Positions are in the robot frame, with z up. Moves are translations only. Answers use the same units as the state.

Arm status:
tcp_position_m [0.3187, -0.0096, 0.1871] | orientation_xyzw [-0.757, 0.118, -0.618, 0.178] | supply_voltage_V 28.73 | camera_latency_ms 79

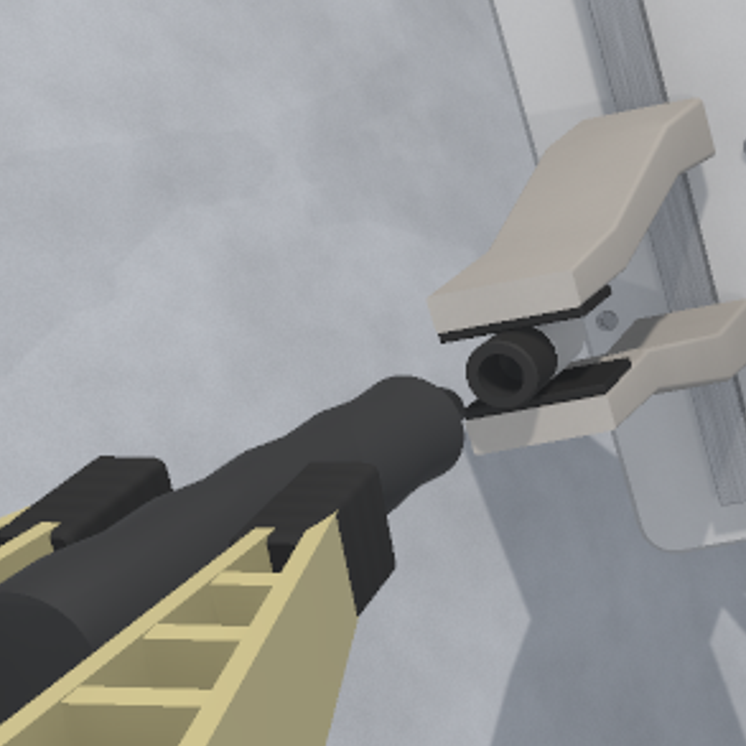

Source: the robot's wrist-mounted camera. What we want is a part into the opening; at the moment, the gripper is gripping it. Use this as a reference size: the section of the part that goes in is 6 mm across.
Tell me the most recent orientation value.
[-0.757, 0.118, -0.618, 0.178]
